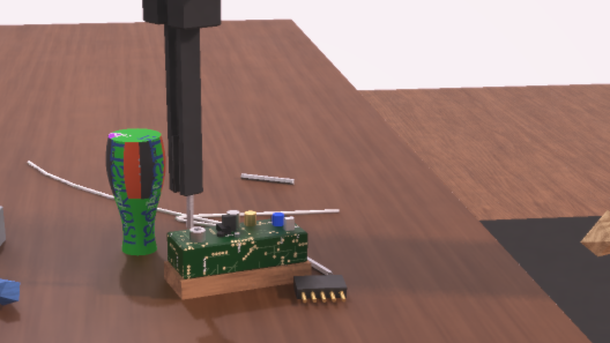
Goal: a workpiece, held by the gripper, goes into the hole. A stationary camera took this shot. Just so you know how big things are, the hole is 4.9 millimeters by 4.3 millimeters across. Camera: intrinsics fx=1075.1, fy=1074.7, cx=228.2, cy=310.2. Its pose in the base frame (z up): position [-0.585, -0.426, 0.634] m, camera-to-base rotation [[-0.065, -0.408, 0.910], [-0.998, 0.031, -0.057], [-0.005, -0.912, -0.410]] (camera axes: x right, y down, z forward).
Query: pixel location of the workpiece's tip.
(190, 227)
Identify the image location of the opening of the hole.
(197, 229)
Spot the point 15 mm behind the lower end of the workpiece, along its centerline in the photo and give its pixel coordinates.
(189, 200)
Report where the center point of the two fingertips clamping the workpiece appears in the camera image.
(186, 192)
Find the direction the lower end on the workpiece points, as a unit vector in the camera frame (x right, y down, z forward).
[-0.01, 0.90, 0.44]
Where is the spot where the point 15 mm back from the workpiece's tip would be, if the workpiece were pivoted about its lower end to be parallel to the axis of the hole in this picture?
(189, 199)
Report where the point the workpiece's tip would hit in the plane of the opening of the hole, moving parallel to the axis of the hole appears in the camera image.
(190, 230)
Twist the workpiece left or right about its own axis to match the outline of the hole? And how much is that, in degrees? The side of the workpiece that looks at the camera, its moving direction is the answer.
Unclear from this view: probably between 71° left and 4° left. A closer look or another angle would help.
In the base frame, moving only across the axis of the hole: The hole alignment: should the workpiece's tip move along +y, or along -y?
-y
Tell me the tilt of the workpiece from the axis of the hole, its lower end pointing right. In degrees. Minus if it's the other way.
-1
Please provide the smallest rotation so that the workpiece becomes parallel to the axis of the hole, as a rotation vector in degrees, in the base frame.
[0, 2, 0]
